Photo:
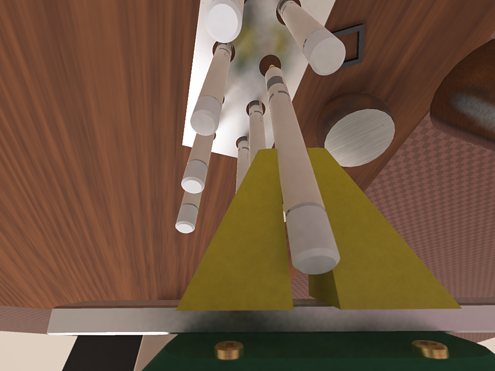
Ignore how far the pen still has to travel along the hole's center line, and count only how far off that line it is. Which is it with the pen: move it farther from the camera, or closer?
Move it farther from the camera, 3 mm.
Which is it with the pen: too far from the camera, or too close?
Too close to the camera, 3 mm.
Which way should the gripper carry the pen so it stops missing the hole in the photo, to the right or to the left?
It should carry it to the left.
